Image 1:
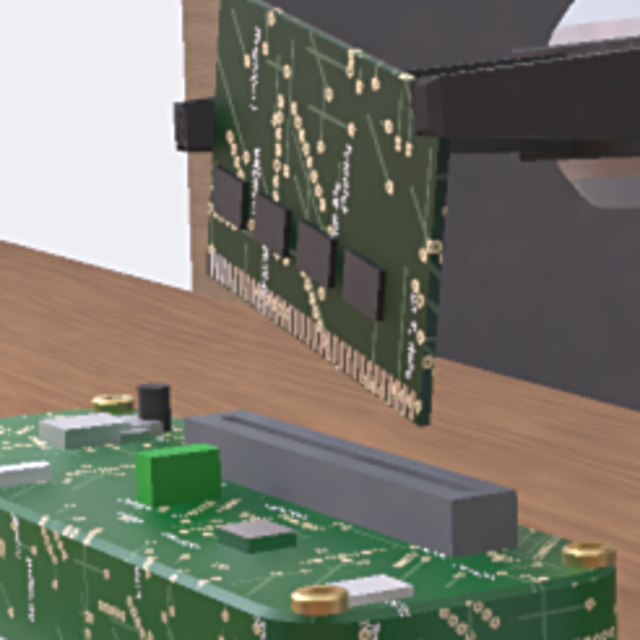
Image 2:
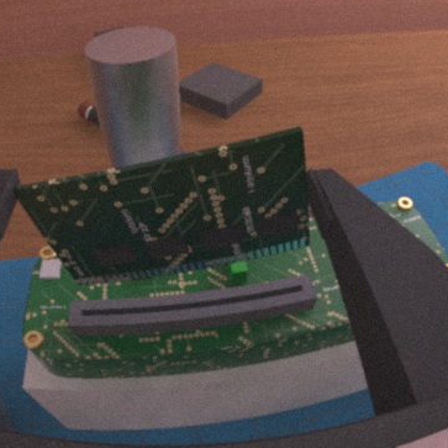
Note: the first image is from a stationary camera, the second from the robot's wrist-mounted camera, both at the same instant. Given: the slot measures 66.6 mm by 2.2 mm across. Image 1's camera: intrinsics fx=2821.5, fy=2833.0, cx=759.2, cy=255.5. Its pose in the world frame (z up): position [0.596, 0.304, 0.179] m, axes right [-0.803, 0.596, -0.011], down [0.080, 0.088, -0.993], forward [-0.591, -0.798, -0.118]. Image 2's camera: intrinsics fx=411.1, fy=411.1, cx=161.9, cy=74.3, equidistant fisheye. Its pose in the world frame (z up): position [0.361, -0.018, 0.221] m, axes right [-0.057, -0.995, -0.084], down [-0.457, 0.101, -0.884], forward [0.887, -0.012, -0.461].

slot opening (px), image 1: (338, 451)
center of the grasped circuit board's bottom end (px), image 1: (310, 345)
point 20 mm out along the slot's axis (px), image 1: (333, 298)
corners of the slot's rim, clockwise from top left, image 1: (219, 418), (234, 416), (474, 488), (458, 490)
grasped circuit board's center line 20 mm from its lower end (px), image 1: (319, 195)
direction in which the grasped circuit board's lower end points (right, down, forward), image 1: [-0.10, 0.96, 0.26]
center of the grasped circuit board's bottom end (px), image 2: (190, 269)
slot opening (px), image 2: (192, 305)
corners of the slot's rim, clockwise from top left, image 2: (83, 309), (299, 285), (301, 291), (82, 315)
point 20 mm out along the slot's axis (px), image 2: (190, 267)
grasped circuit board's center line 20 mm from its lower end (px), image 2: (172, 225)
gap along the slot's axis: 14.3 mm
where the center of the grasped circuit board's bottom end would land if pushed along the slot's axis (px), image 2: (192, 295)
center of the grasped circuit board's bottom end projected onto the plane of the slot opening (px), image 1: (313, 454)

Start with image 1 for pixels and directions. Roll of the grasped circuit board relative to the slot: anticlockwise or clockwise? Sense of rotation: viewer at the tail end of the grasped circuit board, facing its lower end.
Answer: clockwise

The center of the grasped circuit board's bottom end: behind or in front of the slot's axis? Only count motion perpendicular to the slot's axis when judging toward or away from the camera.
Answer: in front

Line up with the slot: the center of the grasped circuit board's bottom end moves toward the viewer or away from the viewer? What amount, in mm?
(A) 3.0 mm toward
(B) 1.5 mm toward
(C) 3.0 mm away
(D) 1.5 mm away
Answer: D

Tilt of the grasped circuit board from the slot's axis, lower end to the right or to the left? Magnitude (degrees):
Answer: 5° left

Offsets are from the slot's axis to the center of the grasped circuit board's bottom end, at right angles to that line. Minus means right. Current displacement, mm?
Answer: 3.2 mm

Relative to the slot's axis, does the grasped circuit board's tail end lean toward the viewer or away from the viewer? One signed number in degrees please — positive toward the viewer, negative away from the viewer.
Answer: 9

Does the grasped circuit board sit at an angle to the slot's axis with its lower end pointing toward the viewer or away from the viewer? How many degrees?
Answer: 9° away
